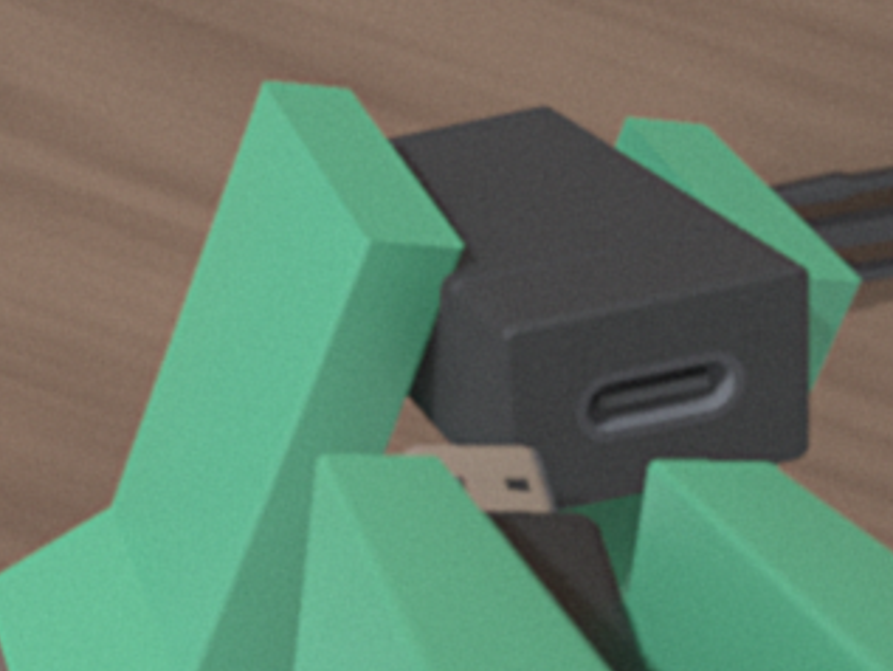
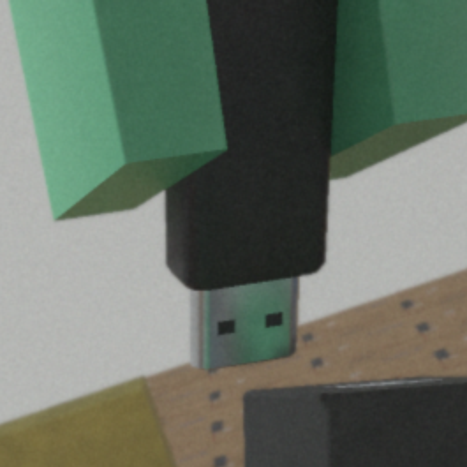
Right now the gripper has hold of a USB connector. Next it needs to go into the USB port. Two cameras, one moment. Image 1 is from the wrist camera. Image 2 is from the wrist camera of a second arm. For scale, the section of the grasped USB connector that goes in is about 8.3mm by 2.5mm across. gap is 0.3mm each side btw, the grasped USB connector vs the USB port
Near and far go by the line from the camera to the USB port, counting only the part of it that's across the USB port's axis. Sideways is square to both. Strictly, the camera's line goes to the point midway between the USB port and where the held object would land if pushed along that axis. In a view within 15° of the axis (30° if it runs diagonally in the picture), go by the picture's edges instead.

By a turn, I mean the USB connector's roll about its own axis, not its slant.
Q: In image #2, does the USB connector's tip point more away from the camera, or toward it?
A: away
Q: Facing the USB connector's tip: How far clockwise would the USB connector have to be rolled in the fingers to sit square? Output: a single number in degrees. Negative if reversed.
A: 0
